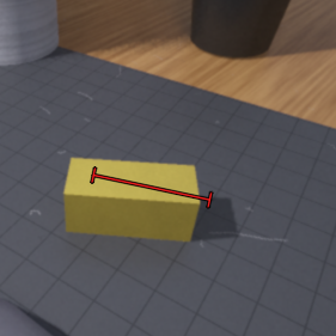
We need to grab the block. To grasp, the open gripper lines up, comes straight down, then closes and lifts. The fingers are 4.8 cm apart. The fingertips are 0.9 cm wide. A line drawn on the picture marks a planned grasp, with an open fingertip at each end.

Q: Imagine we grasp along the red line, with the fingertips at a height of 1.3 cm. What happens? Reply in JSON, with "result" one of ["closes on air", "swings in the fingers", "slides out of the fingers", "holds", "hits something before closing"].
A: {"result": "hits something before closing"}
